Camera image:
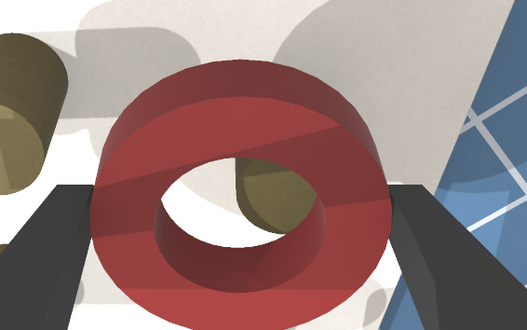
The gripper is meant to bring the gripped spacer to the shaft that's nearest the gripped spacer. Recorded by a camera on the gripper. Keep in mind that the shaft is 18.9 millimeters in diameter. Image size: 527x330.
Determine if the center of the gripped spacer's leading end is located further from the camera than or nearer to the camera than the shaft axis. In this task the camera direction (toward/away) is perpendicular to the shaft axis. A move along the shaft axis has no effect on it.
nearer
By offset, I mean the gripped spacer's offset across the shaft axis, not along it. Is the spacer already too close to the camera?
Yes
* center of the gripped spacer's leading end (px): (238, 186)
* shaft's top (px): (290, 192)
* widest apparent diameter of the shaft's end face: 109 px
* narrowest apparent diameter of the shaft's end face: 87 px
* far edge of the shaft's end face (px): (292, 234)
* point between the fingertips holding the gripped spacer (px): (238, 199)
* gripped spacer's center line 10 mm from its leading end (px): (239, 222)
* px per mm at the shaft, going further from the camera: 4.6
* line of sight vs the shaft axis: 36°
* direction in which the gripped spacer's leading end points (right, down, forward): [0.01, -0.60, 0.80]
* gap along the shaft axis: 2.2 mm
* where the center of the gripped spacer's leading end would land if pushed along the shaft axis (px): (238, 178)
